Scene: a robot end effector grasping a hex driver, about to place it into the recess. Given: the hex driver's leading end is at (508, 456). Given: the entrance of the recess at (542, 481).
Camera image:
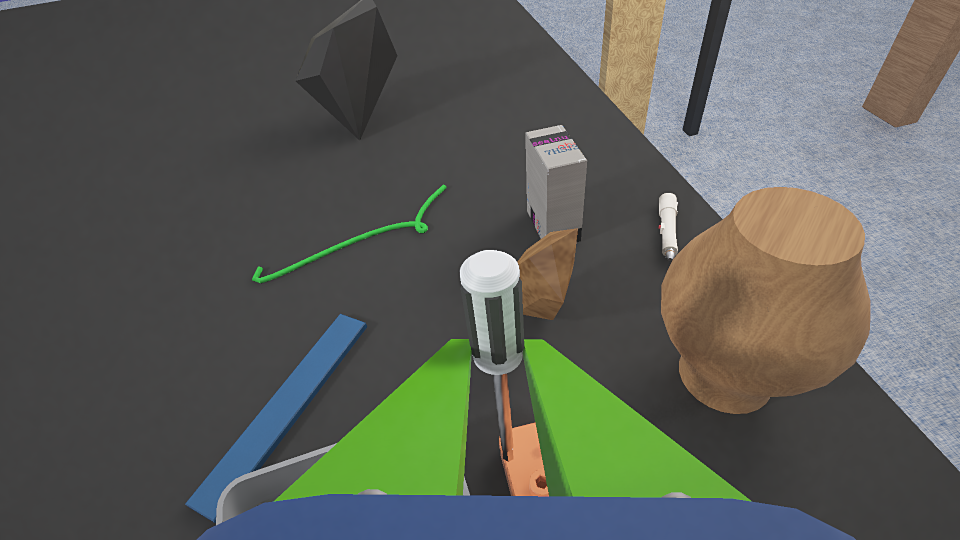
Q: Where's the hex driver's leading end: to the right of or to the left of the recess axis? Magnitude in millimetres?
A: left, 14.0 mm
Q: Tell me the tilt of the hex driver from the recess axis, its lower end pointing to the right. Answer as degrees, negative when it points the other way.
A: 0.2
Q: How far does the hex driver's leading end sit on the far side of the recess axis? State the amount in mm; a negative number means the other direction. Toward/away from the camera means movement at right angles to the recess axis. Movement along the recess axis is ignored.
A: 10.6
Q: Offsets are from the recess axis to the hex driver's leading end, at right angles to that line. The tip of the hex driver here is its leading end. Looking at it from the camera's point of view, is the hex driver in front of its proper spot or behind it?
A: behind
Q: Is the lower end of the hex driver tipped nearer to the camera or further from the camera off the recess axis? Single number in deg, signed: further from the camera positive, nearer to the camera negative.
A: -1.5
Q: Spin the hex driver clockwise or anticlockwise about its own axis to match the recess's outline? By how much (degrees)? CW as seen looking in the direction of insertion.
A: anticlockwise, 14.9 deg
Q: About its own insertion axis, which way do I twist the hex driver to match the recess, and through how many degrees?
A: Counterclockwise, through 14.9 degrees.
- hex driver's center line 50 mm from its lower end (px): (502, 395)
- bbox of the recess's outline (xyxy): [535, 475, 548, 488]
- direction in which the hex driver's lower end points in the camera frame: [0.09, 0.71, 0.70]
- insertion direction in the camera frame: [0.08, 0.69, 0.72]
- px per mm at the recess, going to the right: 2.4
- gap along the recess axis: 1.8 mm
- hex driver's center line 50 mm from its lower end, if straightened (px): (502, 398)
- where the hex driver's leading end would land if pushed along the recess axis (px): (508, 458)
